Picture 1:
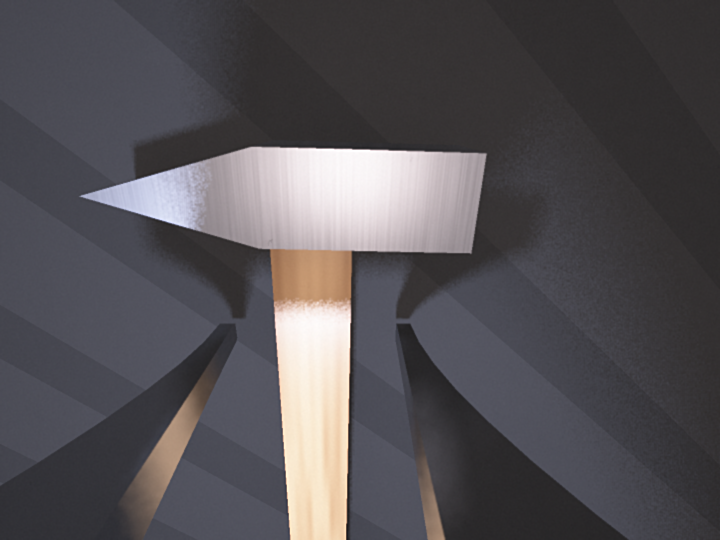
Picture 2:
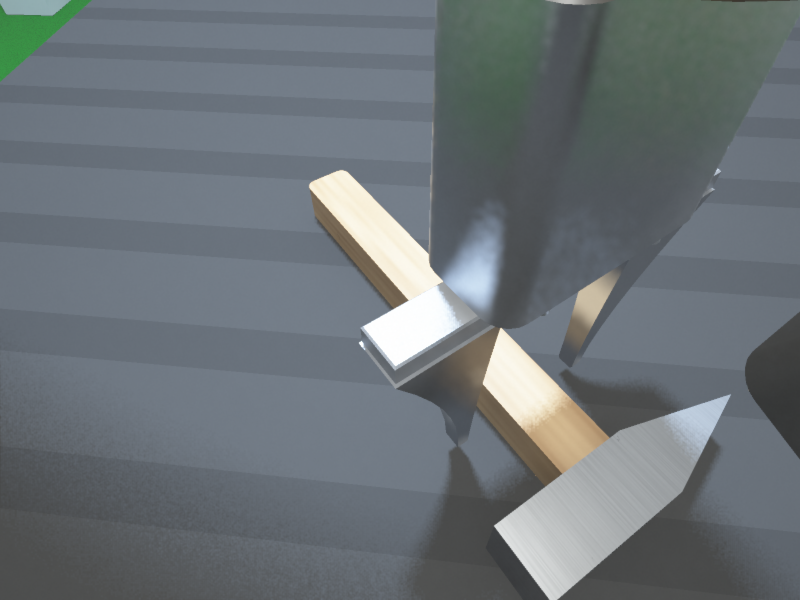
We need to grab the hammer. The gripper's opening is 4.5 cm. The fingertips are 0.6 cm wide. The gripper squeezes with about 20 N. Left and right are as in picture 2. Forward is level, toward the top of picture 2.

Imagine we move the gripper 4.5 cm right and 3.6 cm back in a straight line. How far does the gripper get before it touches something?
About 2.8 cm
